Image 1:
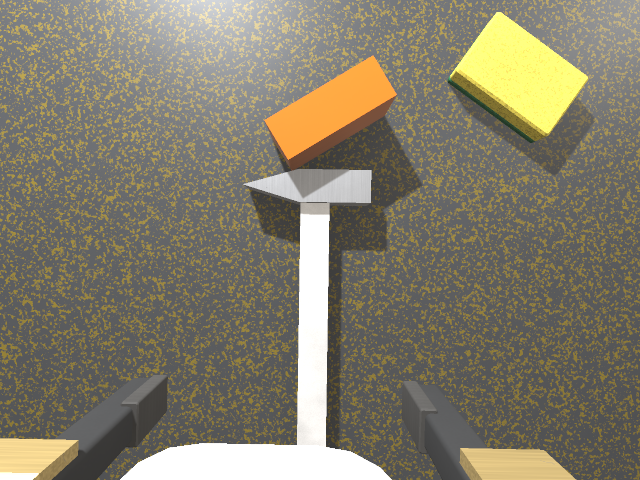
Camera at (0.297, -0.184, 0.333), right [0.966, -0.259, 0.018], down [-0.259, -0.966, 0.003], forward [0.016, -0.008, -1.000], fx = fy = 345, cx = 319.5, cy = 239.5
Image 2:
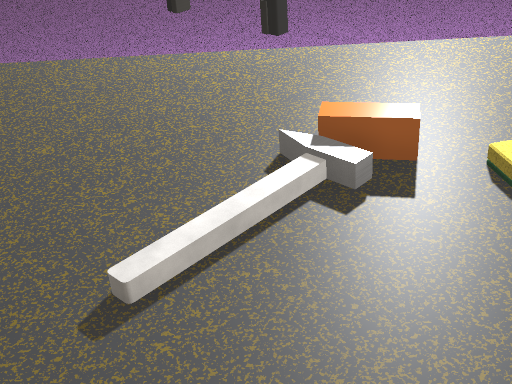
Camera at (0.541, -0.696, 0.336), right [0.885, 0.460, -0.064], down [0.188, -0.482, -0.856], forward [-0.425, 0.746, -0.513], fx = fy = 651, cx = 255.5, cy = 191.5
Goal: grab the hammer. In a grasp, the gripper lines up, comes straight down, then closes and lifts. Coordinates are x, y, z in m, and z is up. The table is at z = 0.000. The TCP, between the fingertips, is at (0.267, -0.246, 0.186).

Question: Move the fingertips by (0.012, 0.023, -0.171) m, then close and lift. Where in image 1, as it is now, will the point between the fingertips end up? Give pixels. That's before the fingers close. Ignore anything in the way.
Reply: (306, 284)

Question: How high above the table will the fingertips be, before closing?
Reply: 0.015 m

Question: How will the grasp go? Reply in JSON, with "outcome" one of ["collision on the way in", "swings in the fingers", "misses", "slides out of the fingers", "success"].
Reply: {"outcome": "swings in the fingers"}

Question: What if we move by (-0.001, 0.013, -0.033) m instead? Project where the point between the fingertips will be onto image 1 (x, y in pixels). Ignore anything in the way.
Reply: (282, 343)

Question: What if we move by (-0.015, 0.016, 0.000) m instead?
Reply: (241, 370)

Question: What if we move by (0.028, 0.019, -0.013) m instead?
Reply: (334, 327)

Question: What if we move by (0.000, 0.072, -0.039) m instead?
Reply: (256, 234)
